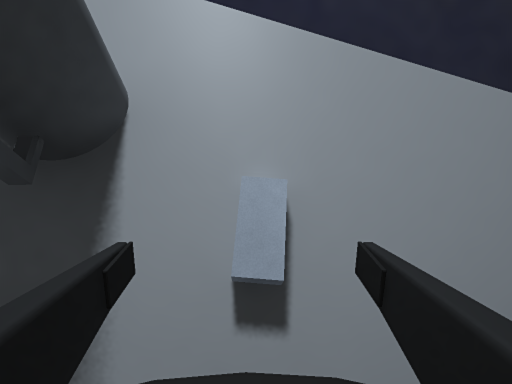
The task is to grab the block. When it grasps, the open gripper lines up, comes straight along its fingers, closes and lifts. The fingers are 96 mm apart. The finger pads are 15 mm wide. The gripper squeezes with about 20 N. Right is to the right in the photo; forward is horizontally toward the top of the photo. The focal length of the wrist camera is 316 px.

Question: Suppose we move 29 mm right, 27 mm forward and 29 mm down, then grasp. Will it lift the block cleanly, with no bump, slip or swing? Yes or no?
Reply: Yes
